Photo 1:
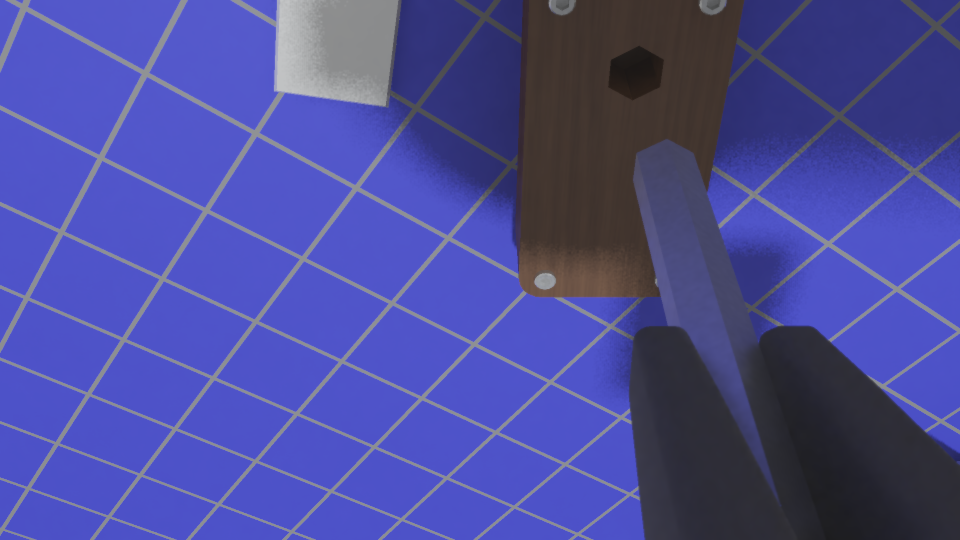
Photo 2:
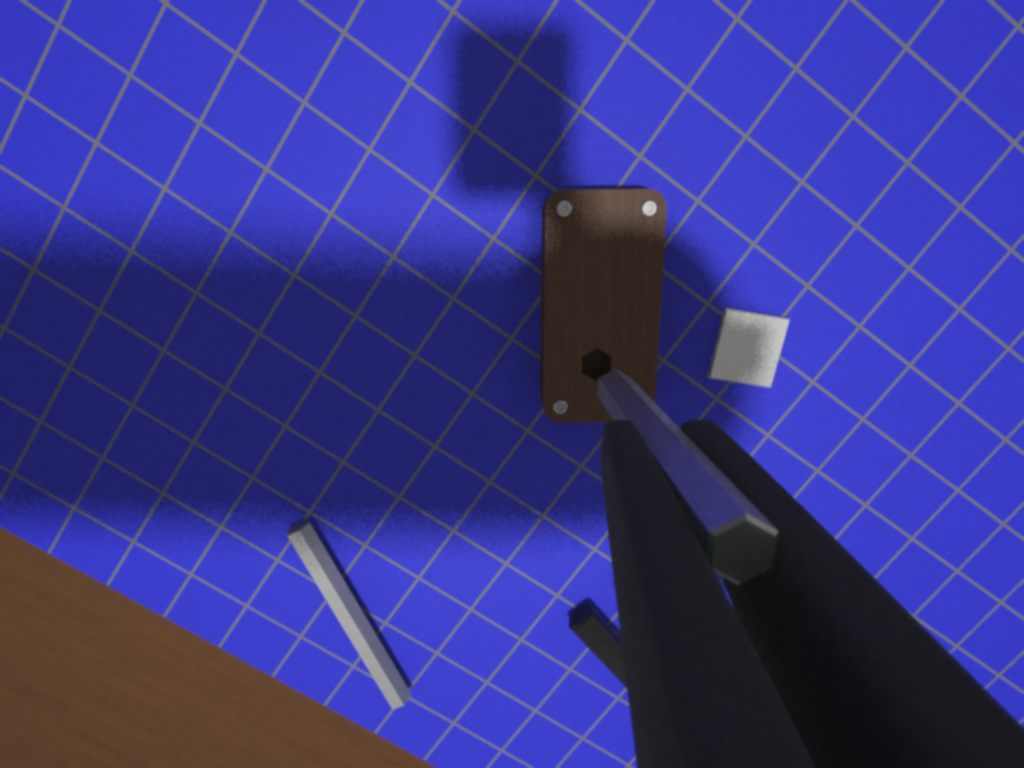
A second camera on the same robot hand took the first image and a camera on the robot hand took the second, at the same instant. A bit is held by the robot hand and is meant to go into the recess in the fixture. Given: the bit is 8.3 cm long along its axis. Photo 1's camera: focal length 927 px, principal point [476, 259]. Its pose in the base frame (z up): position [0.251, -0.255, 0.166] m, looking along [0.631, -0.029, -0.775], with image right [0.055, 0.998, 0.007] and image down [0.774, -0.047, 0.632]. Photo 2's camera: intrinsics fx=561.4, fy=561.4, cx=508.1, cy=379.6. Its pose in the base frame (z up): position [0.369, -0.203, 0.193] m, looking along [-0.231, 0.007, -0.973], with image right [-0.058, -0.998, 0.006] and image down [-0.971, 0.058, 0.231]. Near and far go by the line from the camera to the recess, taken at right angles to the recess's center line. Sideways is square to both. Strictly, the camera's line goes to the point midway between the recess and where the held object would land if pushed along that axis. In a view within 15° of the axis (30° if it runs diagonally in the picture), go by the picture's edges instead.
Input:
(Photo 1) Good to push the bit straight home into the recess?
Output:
Yes. It's lined up and straight, so push it straight in.
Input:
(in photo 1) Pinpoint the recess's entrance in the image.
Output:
[635, 73]
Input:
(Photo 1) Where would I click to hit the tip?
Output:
[662, 164]
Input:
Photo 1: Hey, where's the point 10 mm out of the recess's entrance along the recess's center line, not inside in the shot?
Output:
[644, 101]
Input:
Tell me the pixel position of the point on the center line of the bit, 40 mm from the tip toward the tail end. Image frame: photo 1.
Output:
[715, 348]
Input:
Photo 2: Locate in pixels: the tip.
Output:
[613, 386]
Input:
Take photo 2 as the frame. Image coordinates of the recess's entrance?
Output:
[596, 364]
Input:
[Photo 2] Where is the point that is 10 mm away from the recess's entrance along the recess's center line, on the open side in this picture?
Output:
[601, 371]
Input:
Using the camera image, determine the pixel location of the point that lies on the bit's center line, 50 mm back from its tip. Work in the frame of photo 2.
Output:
[666, 453]
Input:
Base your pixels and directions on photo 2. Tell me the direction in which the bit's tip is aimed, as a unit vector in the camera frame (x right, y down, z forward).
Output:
[-0.01, -0.23, 0.97]
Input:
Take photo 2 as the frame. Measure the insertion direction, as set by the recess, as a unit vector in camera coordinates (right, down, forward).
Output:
[-0.01, -0.23, 0.97]
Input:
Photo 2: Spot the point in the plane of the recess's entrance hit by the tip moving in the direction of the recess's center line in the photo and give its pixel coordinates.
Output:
[596, 364]
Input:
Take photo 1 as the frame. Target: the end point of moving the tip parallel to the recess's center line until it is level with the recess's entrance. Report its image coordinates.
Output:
[635, 74]
